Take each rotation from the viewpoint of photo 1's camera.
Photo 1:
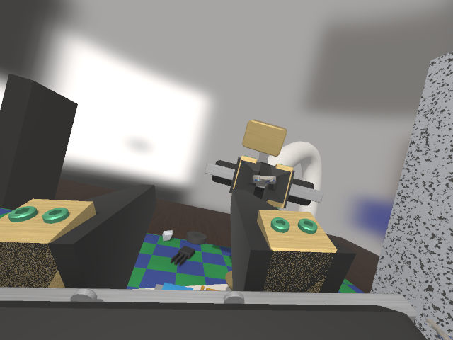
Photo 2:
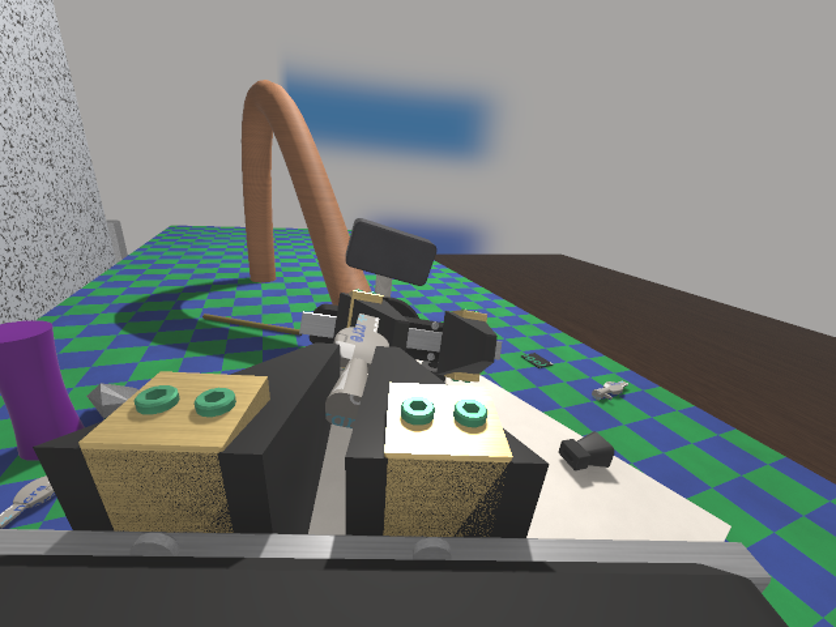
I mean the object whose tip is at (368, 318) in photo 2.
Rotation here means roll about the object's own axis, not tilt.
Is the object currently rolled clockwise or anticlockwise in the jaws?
anticlockwise
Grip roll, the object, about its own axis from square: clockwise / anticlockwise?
anticlockwise
